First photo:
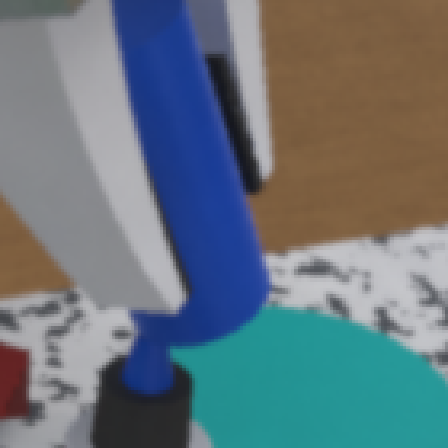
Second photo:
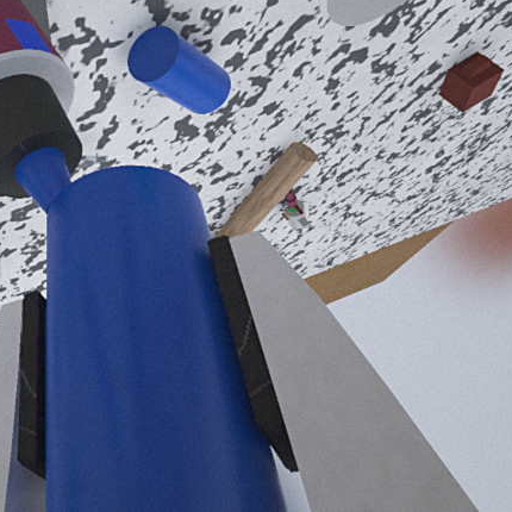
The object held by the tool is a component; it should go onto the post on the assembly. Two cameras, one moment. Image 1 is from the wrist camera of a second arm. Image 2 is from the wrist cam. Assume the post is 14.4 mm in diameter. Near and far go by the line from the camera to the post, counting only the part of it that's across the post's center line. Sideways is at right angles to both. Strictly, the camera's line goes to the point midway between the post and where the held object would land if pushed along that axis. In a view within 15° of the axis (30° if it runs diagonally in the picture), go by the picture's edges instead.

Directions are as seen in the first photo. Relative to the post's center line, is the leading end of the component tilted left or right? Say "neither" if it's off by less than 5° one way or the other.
Right
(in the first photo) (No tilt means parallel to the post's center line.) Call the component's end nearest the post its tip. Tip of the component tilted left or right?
Right
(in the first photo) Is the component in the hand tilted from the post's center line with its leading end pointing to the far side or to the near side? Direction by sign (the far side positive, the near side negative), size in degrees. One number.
9
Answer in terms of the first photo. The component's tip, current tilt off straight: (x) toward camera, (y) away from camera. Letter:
y
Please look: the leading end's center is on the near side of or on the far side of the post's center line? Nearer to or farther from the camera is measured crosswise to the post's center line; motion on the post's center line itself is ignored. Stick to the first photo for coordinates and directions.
Far side
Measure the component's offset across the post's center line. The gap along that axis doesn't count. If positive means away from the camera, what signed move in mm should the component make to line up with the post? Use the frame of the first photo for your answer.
-3 mm
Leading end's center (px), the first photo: (201, 301)
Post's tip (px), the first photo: (152, 333)
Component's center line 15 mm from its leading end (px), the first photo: (167, 207)
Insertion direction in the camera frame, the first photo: [-0.14, 0.76, 0.63]
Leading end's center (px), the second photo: (122, 220)
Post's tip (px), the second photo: (61, 206)
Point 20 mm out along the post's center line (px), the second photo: (141, 348)
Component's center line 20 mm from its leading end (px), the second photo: (142, 368)
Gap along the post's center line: 4 mm
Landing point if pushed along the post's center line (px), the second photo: (107, 195)
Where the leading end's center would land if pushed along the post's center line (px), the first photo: (197, 327)
